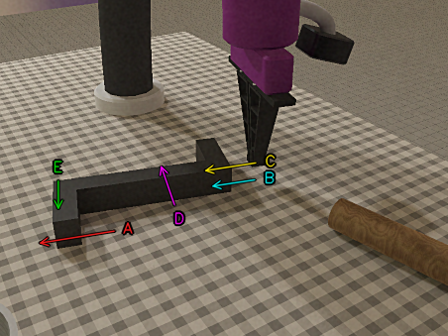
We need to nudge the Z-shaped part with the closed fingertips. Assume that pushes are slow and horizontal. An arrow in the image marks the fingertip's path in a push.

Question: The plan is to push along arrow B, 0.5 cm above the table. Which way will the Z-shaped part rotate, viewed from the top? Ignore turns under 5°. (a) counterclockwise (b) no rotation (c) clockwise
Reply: b
